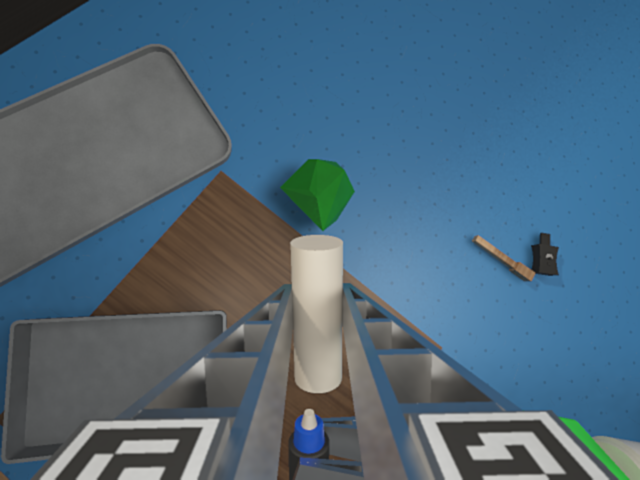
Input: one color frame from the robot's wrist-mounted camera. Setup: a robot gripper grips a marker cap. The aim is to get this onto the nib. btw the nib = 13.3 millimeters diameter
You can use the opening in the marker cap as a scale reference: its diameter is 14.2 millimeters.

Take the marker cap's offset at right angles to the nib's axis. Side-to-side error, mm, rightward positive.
3.4 mm

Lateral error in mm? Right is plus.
3.4 mm

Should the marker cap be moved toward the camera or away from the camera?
away from the camera
